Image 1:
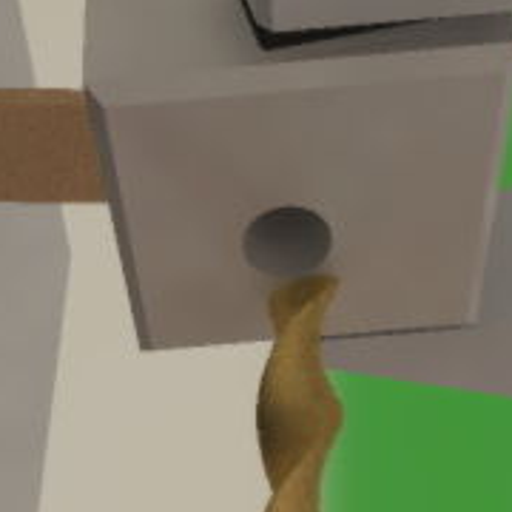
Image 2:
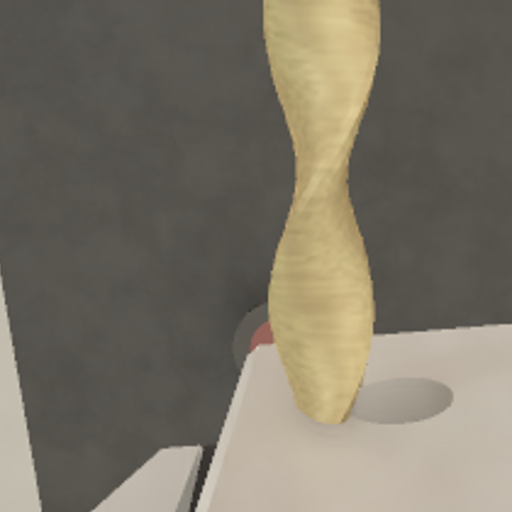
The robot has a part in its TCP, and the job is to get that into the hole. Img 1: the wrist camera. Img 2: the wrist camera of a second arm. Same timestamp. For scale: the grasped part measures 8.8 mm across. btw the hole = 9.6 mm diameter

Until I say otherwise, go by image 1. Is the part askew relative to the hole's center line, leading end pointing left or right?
right

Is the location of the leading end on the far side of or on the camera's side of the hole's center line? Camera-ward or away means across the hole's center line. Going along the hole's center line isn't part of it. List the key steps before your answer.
Image 1: leading end at (303, 293), hole at (286, 243)
Image 2: leading end at (321, 407), hole at (400, 399)
Let g be the gap along the axis, d the offset away from image 1's camera, and s the offset to the right in image 1
s ≈ 1.1 mm
In image 1 it looks 5.6 mm out along the axis: 0.66 g + 0.75 d - 0.01 s = 5.6
In image 2 it looks 0.0 mm out along the axis: 0.9 g - 0.02 d - 0.43 s = 0.0
Solving: g = 0.7 mm, d = 6.9 mm
Answer: far side

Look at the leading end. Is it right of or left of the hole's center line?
right

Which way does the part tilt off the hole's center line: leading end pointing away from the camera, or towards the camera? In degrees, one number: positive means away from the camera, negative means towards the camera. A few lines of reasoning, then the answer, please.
If it were straight, the part would be seen about 44° from end-on
It's seen about 37° from end-on
Its back end leans 44 - 37 = 7° towards the camera, so its leading end points away from the camera
Answer: +7
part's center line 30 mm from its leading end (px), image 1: (298, 496)
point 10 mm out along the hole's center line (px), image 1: (295, 311)
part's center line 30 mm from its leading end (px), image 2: (322, 32)
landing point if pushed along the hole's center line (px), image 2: (322, 413)
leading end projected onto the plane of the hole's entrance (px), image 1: (302, 289)

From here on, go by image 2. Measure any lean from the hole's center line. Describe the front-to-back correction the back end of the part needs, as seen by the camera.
Leaning toward the camera

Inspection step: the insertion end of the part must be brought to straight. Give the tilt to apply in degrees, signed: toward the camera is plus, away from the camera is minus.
-6°

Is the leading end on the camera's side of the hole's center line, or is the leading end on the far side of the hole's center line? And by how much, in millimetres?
camera's side, 1.1 mm

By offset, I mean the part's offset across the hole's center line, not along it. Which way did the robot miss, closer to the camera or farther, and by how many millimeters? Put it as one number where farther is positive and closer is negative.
-1.1 mm
